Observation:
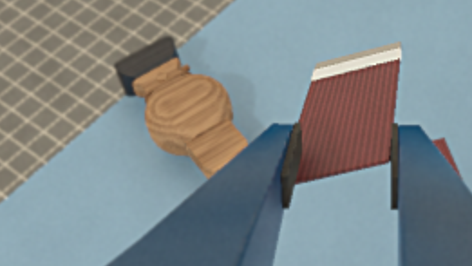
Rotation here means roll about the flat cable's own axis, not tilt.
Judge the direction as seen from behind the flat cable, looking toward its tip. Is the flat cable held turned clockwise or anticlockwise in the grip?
Anticlockwise
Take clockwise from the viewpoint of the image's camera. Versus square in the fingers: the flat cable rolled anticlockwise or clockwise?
Anticlockwise
